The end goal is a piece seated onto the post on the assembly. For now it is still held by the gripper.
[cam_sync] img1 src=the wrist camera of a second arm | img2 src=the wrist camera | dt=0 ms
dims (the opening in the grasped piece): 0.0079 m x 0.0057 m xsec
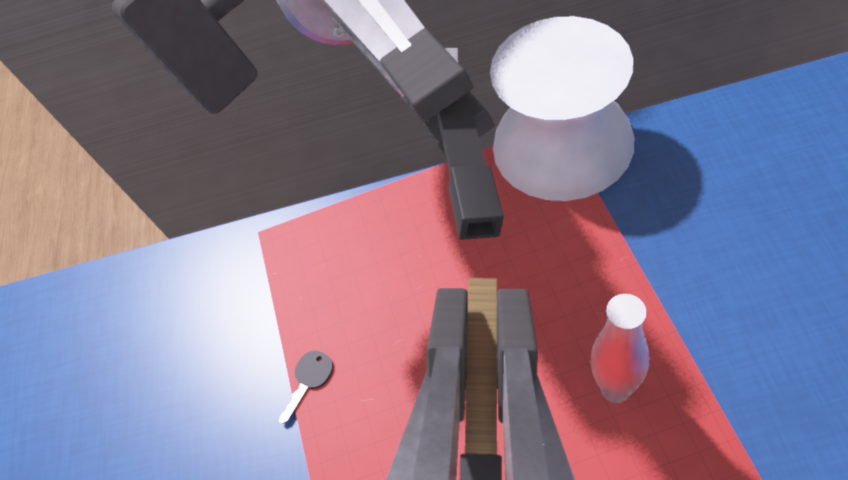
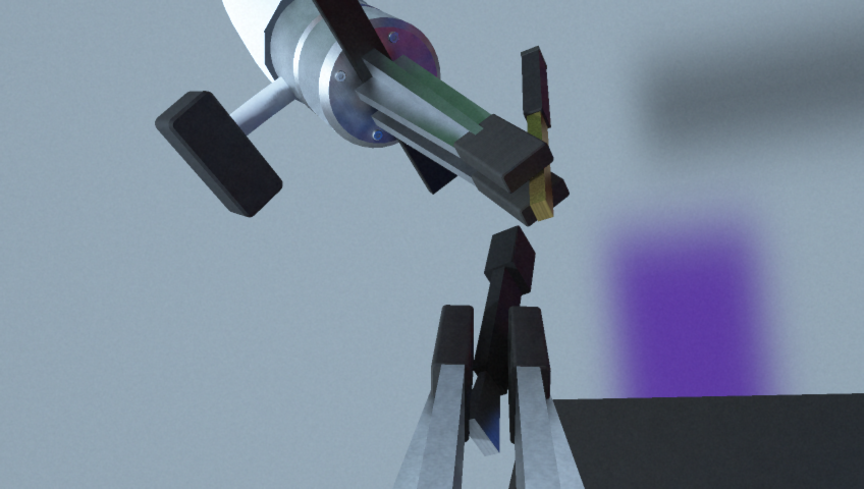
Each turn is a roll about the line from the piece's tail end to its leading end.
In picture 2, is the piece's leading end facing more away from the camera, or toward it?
away

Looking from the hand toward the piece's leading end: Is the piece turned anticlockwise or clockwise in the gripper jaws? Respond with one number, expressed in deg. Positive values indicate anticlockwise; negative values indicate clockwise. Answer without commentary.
29

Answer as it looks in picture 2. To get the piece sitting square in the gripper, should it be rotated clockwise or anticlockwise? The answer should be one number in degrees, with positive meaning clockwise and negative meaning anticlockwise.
29
